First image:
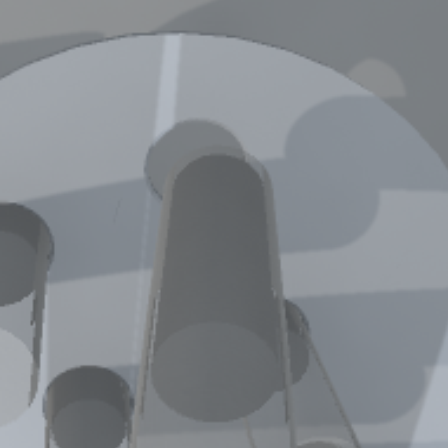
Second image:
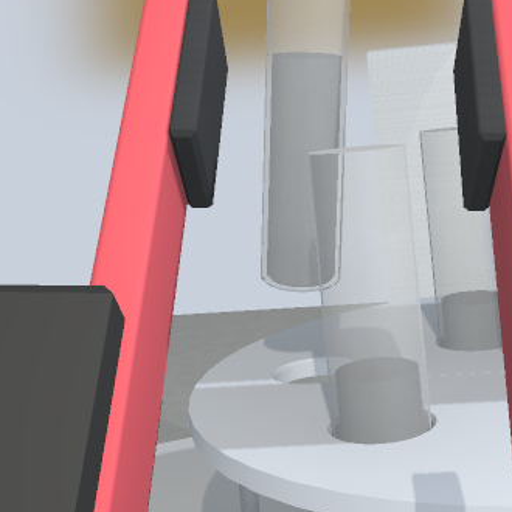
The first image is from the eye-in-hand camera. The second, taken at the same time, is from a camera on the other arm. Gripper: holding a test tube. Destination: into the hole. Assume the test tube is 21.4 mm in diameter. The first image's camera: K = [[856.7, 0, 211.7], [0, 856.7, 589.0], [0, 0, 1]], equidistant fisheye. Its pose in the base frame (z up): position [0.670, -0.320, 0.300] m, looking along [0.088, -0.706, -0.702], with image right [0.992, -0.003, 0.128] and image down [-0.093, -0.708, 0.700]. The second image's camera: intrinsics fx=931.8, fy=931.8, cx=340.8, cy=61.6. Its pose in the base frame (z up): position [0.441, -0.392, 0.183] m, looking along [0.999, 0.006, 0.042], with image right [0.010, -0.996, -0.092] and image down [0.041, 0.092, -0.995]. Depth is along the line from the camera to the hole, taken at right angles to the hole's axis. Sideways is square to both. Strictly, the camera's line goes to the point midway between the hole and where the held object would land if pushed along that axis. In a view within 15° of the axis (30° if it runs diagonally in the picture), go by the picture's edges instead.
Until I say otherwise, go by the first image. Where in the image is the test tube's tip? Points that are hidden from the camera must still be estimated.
[218, 192]

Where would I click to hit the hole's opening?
[197, 168]

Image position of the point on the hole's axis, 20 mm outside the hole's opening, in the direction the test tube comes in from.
[209, 196]

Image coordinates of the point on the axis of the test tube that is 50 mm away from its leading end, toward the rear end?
[215, 333]

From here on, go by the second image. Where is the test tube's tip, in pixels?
[300, 279]

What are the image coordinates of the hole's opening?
[316, 369]

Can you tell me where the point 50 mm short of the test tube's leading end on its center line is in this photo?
[305, 94]

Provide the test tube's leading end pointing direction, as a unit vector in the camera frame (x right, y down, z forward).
[-0.03, 0.99, 0.10]

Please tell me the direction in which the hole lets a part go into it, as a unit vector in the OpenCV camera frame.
[0.09, 0.99, -0.04]

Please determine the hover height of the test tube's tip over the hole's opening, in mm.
23.7 mm

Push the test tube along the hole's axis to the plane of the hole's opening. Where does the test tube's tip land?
[308, 369]

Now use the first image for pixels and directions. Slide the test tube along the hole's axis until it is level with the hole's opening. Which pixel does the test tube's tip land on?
[204, 159]

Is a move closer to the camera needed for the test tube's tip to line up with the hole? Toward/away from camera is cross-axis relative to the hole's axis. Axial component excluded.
no

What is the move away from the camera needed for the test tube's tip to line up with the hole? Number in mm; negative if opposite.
1.4

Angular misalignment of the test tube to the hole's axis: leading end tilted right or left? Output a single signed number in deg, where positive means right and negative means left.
10.2

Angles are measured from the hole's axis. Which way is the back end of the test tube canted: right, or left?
It's canted left.

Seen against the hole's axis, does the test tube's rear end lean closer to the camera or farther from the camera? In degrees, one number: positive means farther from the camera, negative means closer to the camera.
3.8

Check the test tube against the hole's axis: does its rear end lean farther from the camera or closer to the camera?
farther

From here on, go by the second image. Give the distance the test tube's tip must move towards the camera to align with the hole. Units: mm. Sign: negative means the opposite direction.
1.5
